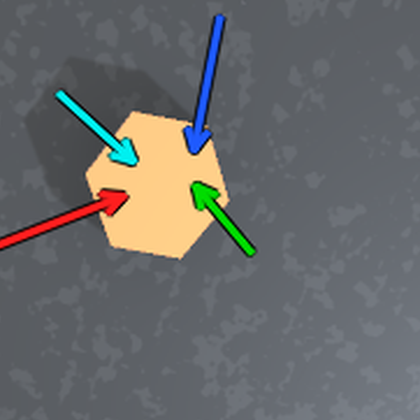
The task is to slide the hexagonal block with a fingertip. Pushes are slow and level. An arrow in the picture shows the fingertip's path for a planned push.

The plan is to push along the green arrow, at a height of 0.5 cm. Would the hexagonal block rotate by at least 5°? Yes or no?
Yes
